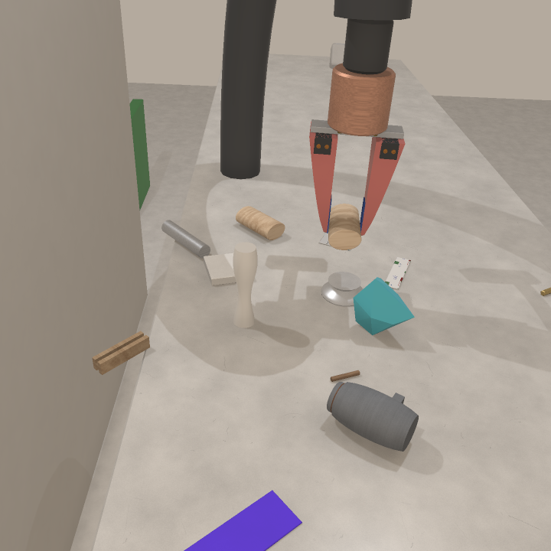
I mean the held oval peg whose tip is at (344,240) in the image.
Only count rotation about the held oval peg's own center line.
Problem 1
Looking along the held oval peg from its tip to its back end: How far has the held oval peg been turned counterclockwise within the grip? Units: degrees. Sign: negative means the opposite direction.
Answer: 9
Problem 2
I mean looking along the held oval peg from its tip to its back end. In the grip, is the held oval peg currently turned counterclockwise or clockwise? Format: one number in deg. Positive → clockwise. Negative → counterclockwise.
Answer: -9
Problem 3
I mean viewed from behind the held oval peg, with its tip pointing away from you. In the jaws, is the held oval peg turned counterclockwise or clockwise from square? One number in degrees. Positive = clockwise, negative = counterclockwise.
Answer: 9
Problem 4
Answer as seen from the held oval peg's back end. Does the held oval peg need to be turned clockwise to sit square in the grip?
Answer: no
